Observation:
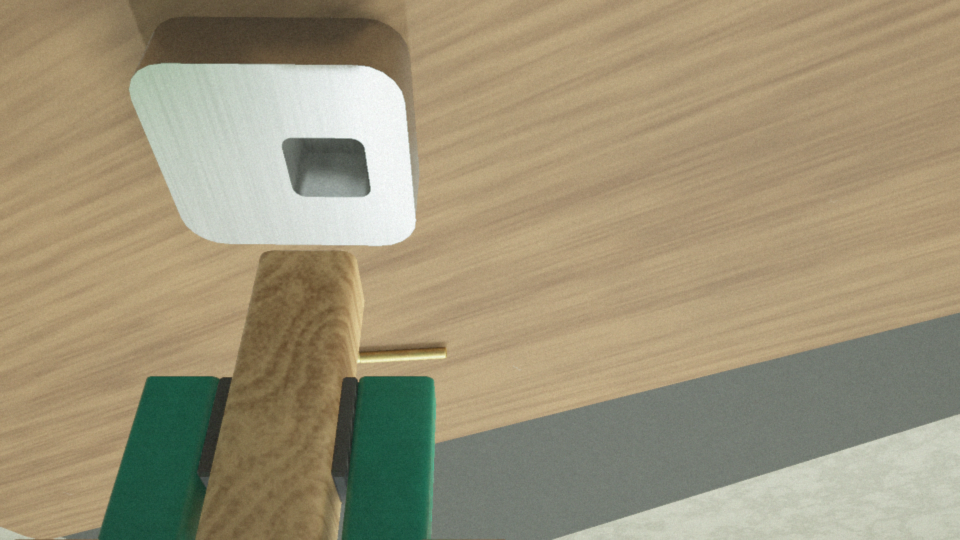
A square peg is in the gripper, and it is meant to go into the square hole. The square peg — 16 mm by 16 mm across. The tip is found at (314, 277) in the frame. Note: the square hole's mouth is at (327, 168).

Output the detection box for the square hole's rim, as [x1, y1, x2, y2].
[278, 137, 372, 197]
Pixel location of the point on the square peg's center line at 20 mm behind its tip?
(297, 377)
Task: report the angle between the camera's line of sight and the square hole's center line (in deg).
45
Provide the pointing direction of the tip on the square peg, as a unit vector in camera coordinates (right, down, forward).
[0.00, -0.77, 0.63]
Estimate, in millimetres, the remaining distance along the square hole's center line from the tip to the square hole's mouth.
32.6 mm
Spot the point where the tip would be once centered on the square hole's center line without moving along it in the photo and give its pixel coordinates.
(302, 296)
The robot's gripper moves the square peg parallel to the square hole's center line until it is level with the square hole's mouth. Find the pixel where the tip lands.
(338, 148)
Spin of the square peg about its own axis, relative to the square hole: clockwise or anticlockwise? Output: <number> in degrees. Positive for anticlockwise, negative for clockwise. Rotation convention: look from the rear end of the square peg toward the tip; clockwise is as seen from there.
0
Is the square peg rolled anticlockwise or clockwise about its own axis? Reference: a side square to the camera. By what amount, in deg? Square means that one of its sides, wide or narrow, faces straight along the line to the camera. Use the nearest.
15° anticlockwise
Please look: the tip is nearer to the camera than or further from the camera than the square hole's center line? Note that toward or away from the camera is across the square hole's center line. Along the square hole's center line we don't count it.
Nearer
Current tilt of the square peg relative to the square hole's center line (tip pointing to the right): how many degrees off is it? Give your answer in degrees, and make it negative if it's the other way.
-1
